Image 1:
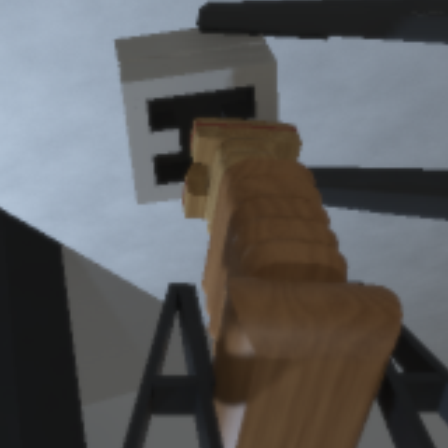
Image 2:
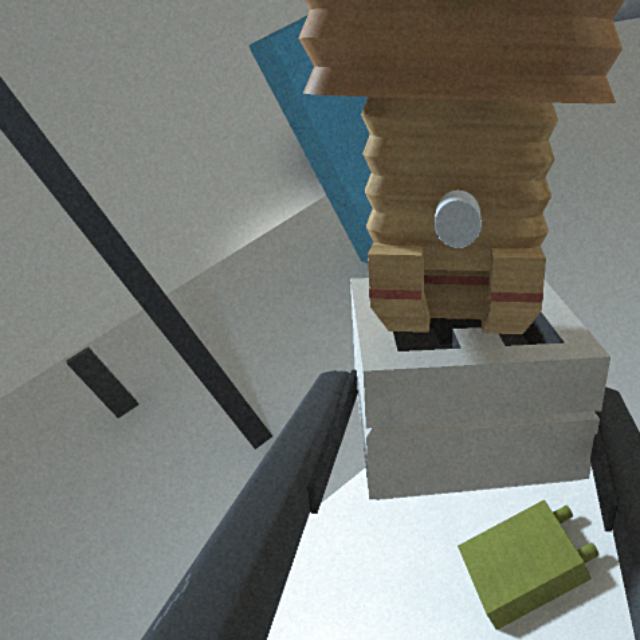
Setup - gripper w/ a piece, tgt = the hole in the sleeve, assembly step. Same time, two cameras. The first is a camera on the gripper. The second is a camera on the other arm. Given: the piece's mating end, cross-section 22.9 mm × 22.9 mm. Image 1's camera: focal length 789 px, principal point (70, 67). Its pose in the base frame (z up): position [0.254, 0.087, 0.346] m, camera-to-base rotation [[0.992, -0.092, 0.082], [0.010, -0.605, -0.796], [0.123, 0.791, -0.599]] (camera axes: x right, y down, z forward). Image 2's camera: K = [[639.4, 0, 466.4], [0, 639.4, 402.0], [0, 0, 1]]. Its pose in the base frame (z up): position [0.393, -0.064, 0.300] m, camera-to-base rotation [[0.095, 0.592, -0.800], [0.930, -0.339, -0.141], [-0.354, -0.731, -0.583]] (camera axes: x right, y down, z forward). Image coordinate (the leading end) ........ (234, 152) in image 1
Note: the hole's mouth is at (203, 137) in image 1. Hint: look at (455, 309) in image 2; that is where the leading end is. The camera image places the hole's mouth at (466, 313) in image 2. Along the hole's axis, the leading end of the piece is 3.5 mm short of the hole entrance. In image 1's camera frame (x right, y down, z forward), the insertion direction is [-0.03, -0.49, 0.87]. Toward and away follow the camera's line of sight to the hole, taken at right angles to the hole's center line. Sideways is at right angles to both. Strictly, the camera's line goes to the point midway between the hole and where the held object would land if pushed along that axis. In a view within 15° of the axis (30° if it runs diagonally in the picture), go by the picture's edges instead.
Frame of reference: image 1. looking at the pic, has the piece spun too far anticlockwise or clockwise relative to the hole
clockwise

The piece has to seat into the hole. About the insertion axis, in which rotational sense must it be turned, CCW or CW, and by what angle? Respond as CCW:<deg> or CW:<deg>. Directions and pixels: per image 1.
CCW:11

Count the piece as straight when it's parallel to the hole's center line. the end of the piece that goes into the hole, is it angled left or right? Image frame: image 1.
right

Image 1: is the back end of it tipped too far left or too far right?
left

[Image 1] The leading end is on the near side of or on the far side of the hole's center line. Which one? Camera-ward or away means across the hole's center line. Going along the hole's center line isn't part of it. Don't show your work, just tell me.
far side

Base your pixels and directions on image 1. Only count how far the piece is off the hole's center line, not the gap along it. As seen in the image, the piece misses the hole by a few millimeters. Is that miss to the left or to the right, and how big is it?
To the right, 5.7 mm

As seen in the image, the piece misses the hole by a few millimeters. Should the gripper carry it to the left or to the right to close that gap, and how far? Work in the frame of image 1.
To the left, 5.7 mm

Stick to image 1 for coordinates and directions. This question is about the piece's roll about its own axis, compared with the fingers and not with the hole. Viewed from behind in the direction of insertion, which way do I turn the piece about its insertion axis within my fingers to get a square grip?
Anticlockwise

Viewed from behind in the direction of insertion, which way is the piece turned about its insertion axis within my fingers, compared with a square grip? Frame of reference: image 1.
Clockwise
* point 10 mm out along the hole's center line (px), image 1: (211, 161)
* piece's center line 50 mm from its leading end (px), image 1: (275, 312)
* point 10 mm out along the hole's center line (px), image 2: (469, 254)
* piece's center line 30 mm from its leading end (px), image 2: (460, 91)
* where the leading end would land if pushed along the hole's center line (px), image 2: (455, 330)
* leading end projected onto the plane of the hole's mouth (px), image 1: (231, 144)

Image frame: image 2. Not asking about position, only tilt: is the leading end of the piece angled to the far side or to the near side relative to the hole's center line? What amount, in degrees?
near side, 3°

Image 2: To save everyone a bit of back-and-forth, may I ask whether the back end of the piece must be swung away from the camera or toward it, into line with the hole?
Toward
